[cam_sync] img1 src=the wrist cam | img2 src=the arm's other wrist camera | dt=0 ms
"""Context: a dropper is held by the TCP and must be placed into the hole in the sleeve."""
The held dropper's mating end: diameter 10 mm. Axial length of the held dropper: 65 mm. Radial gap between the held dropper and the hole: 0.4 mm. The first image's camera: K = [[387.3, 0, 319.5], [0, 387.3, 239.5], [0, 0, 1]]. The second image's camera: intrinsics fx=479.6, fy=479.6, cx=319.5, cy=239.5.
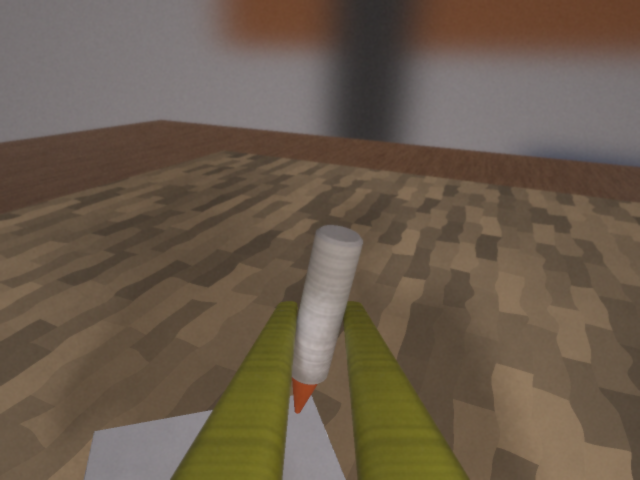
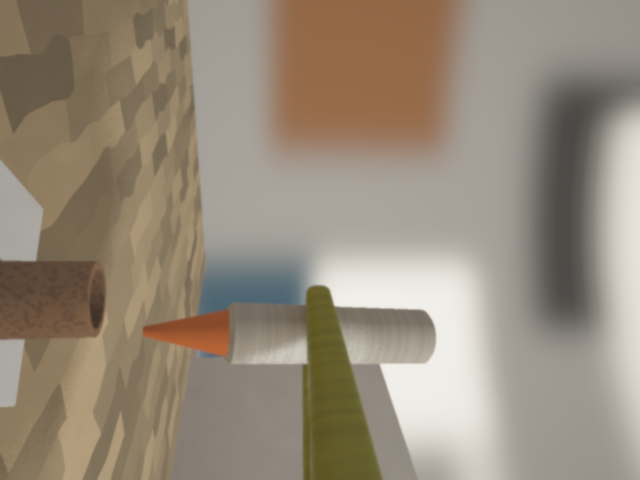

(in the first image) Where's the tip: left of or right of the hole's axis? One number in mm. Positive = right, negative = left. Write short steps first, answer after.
Tip at [297, 411], hole at [257, 422]
Gap along the axis ≈ 6.3 mm
Pushed straight in, it lands at [296, 425]
Its miss has a component of 39.2 px right
Scale that way ≈ 2.99 px/mm
Offset = 39.2 / 2.99 = 13.1 mm
So: 13.1
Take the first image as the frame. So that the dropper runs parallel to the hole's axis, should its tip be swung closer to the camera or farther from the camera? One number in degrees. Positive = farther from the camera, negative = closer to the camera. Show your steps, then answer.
Tip at [297, 411]
50 mm back along its center line: [329, 280]
If it were straight, that would be at [310, 278]
The difference has a component of 0.0 px closer to the camera
At about 1.73 px/mm, that's 0.0 / 1.73 = 0.0 mm
Its rear end leans asin(0.0 / 50) = 0° that way
So: 0
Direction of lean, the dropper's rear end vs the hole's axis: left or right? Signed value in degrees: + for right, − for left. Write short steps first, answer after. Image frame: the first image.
Tip at [297, 411]
50 mm back along its center line: [329, 280]
If it were straight, that would be at [310, 278]
The difference has a component of 18.3 px right
At about 3.55 px/mm, that's 18.3 / 3.55 = 5.2 mm
Its rear end leans asin(5.2 / 50) = 6° that way, so its tip points left
So: 6
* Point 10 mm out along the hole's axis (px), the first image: [258, 400]
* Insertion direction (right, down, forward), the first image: [-0.10, 0.92, 0.39]
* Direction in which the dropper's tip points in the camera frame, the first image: [-0.20, 0.90, 0.38]
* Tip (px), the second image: [142, 331]
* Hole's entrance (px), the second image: [97, 298]
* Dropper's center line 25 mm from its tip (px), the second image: [263, 333]
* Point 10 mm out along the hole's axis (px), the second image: [155, 298]
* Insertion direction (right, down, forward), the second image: [-0.98, -0.01, -0.20]
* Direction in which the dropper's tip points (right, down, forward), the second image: [-0.96, -0.07, -0.28]
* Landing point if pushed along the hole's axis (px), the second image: [109, 332]
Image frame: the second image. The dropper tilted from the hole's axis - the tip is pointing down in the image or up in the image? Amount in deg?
3 degrees up
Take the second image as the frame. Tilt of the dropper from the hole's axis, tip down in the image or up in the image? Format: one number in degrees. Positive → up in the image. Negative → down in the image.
3
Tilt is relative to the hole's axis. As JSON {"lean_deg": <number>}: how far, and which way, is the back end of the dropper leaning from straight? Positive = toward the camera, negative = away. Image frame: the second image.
{"lean_deg": -5}
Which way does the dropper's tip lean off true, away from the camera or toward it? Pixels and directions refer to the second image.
Toward
